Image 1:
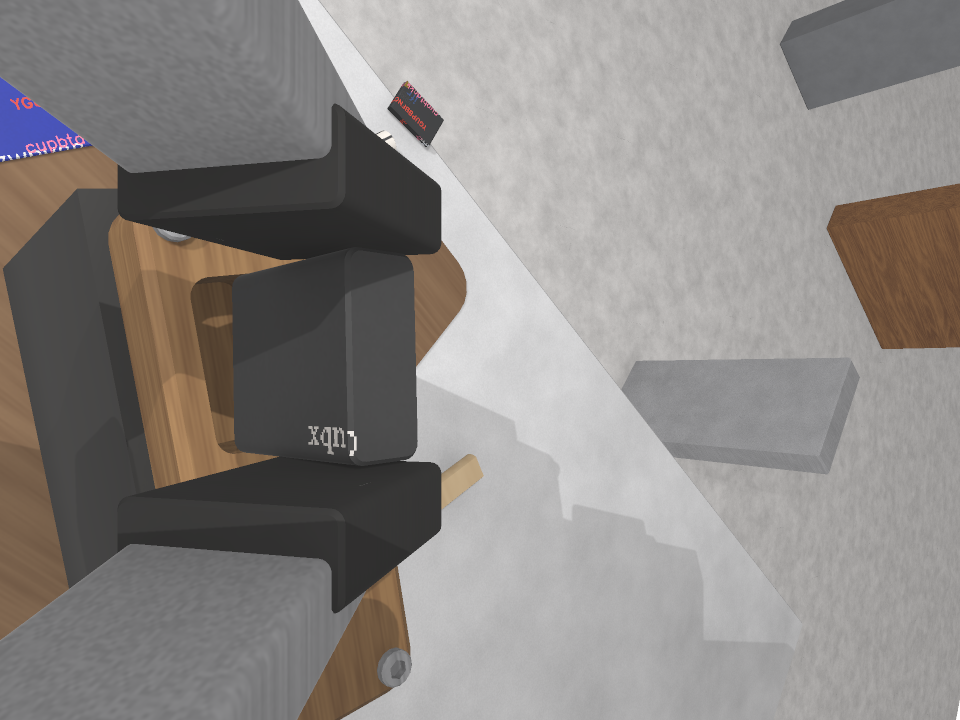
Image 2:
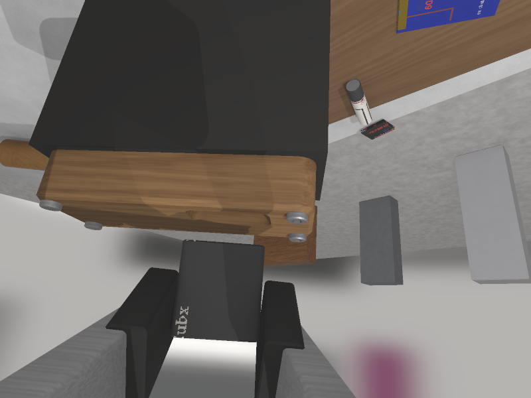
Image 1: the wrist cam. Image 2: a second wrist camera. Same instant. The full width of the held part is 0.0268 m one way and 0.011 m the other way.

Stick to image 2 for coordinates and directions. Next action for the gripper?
Swing the held part's tail end 6° toward the viewer, pivoting on its leading end. Turn it 10° anticlockwise, as seen from its tail end. Then guide it straight in.
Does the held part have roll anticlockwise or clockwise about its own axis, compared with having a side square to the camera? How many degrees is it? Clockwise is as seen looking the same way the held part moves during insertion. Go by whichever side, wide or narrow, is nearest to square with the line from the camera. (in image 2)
anticlockwise, 4°
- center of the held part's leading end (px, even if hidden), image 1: [265, 363]
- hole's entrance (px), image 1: [244, 362]
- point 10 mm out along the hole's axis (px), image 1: [268, 362]
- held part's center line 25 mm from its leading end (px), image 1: [364, 357]
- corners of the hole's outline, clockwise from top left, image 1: [186, 279], [267, 271], [295, 438], [219, 458]
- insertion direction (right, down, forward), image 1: [-0.65, 0.02, 0.76]
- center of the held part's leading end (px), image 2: [224, 243]
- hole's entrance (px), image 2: [228, 218]
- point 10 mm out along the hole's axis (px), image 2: [225, 246]
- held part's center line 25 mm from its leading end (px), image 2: [217, 322]
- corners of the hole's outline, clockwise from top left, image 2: [182, 209], [268, 214], [271, 225], [194, 221]
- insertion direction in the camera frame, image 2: [0.08, -0.93, 0.35]
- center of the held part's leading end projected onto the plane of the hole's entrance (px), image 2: [228, 217]
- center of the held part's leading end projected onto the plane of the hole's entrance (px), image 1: [243, 364]
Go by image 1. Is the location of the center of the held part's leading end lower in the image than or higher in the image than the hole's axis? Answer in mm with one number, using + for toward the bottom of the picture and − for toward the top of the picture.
0.2
